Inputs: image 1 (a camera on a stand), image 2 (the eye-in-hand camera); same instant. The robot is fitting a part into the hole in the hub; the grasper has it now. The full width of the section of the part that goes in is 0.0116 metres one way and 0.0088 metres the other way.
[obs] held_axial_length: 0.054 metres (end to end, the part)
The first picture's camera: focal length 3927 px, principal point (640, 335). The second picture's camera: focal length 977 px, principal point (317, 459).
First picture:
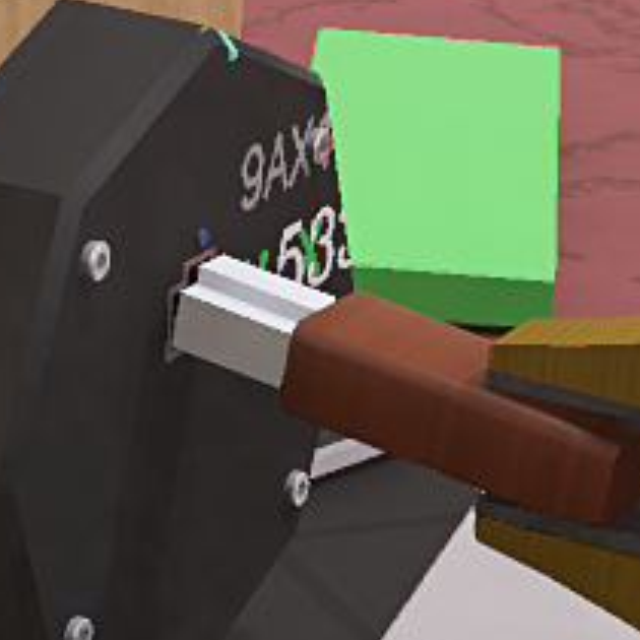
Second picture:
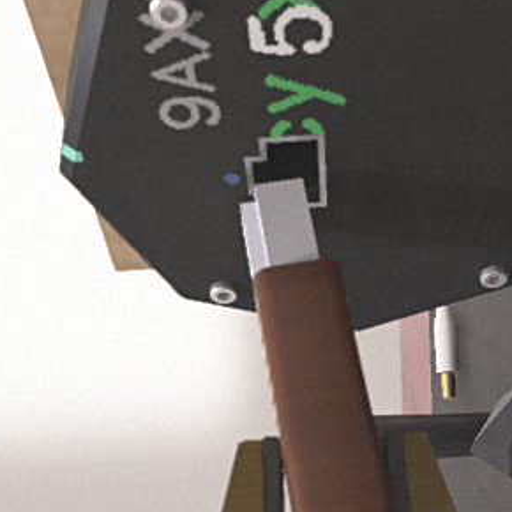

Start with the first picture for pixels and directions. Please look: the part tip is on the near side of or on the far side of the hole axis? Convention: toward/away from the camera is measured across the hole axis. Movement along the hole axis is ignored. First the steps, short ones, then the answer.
The first picture: leading end at (201, 304), hole at (197, 309)
The second picture: leading end at (280, 208), hole at (294, 173)
Let g be the gap along the axis, d the offset away from the first picture's camera, and s the offset downward in the first picture
s ≈ -0.6 mm
In the first picture it looks 0.4 mm out along the axis: 0.9 g + 0.44 d = 0.4
In the second picture it looks 4.7 mm out along the axis: 0.72 g - 0.65 d + 0.25 s = 4.7
Solving: g = 2.7 mm, d = -4.5 mm
Answer: near side
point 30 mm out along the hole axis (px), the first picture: (437, 365)
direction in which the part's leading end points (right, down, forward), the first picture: [-0.89, -0.33, 0.32]
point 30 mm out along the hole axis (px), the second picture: (302, 354)
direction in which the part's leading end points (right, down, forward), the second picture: [-0.17, -0.89, 0.43]
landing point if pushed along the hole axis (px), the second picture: (279, 194)
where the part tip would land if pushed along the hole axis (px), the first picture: (180, 300)

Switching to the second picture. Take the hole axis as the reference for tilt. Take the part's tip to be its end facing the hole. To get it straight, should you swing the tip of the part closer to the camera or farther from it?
farther

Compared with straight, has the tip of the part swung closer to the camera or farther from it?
closer

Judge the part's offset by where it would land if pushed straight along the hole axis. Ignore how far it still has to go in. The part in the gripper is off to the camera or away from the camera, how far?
Away from the camera, 4.1 mm.

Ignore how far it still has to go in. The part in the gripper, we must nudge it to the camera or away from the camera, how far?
To the camera, 4.1 mm.
